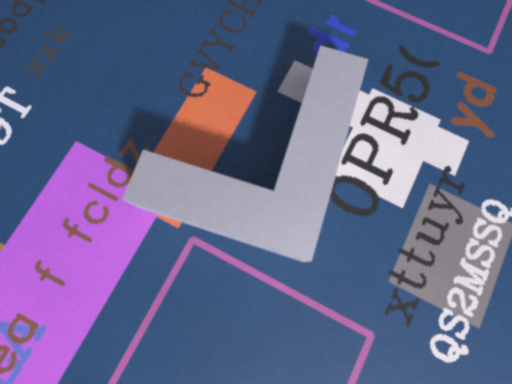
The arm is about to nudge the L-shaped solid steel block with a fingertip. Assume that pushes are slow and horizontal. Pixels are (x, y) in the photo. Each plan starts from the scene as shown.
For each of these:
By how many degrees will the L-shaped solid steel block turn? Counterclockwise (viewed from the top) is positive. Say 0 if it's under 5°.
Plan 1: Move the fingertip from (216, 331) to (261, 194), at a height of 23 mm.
0
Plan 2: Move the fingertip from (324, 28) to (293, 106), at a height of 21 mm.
0
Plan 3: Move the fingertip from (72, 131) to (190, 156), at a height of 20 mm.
0
